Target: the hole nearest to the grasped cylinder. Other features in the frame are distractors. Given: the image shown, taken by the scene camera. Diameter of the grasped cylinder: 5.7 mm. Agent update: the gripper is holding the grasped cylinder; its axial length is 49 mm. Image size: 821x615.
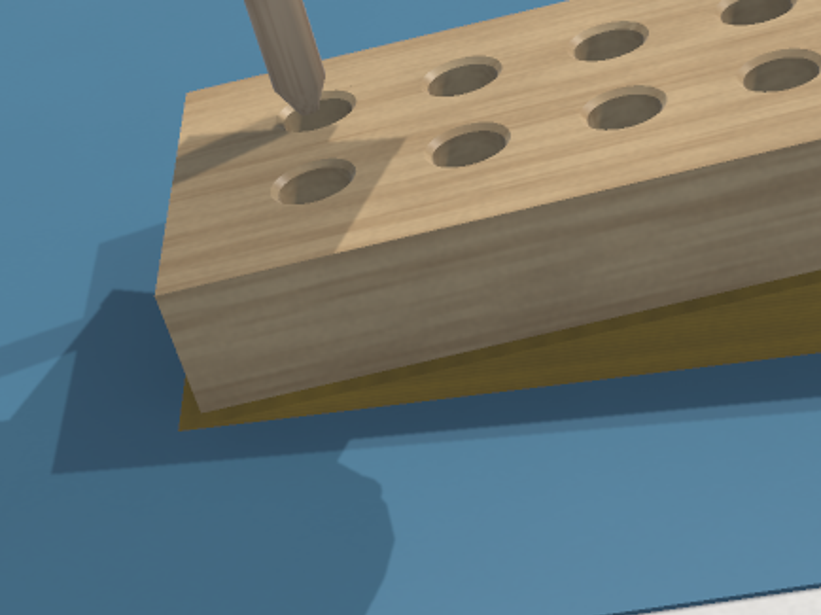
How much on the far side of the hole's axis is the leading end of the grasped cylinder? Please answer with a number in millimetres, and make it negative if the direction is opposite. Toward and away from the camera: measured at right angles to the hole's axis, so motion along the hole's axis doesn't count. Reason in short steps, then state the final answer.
Tip at (308, 110), hole at (315, 110)
Gap along the axis ≈ 0.2 mm
Pushed straight in, it lands at (309, 111)
Its miss has a component of 1.4 px away from the camera
Scale that way ≈ 4.02 px/mm
Offset = 1.4 / 4.02 = 0.3 mm
=> 0.3

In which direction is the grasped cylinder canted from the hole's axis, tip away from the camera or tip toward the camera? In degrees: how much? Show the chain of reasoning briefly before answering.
If it were straight, the grasped cylinder would be seen about 66° from end-on
It's seen about 66° from end-on
Its rear end leans 66 - 66 = 0°
=> 0 deg
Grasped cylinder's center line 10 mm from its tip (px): (280, 23)
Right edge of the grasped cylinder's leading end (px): (318, 107)
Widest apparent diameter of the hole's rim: 72 px
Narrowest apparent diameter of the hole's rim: 30 px
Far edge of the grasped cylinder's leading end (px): (307, 106)
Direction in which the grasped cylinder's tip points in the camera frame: [0.21, 0.79, 0.57]
